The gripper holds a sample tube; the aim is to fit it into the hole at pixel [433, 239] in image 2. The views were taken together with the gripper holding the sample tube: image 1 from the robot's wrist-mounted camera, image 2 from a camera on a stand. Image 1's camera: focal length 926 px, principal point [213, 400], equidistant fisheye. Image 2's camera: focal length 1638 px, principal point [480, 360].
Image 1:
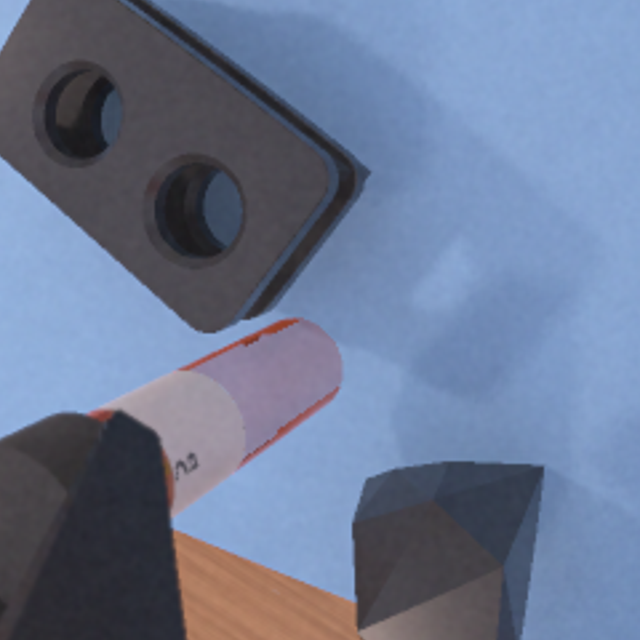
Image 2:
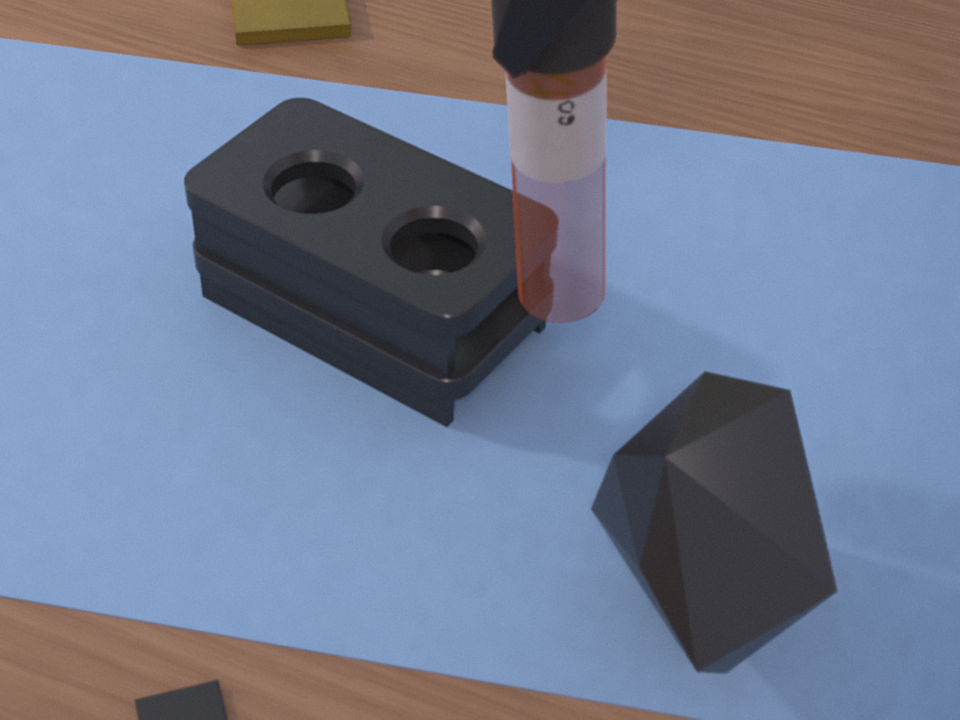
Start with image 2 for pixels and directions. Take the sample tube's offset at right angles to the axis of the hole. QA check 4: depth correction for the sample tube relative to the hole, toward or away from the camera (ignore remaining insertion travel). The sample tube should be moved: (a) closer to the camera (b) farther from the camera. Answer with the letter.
b
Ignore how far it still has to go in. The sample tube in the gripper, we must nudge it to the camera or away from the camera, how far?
Away from the camera, 27.5 mm.
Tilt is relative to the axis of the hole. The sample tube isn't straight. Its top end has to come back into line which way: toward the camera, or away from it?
away
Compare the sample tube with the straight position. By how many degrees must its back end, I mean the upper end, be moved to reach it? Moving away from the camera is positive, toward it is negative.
+4°
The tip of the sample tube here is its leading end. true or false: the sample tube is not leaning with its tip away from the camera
false
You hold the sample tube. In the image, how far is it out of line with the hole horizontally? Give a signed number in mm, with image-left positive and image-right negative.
-30.0 mm
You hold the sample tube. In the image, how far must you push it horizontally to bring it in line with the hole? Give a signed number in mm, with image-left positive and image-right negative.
+30.0 mm
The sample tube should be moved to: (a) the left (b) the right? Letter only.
a
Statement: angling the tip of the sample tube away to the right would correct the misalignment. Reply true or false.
false
